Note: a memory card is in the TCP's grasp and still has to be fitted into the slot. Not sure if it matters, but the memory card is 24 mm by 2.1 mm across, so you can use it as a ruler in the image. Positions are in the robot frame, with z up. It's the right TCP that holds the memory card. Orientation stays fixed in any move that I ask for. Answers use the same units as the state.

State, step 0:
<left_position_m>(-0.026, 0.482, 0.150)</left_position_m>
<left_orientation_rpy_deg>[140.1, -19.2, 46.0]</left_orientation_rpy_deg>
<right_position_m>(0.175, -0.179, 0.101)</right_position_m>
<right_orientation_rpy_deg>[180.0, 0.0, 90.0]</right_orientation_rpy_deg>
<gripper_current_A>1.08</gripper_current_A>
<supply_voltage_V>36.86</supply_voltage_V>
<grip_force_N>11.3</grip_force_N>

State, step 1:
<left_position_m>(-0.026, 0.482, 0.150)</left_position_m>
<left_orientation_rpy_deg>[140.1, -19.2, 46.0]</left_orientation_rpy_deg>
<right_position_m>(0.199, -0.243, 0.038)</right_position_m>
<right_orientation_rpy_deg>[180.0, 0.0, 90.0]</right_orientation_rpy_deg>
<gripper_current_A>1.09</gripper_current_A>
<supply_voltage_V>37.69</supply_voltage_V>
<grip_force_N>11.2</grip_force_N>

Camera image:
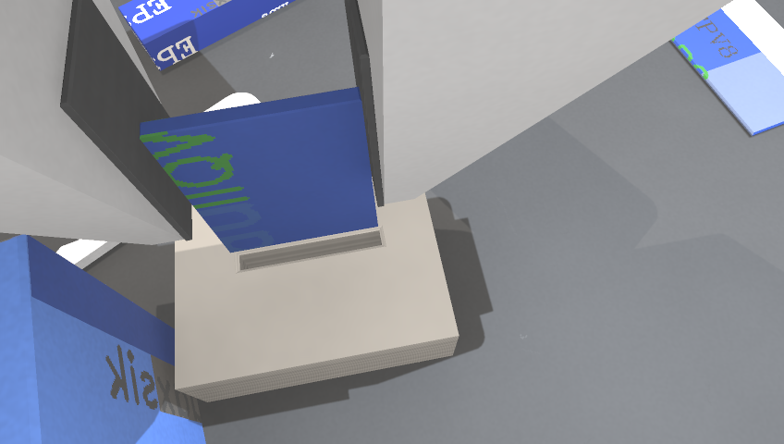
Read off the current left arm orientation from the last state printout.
[140.1, -19.2, 46.0]

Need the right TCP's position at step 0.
(0.175, -0.179, 0.101)

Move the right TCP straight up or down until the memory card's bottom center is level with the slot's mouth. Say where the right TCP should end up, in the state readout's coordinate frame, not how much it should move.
(0.199, -0.243, 0.032)
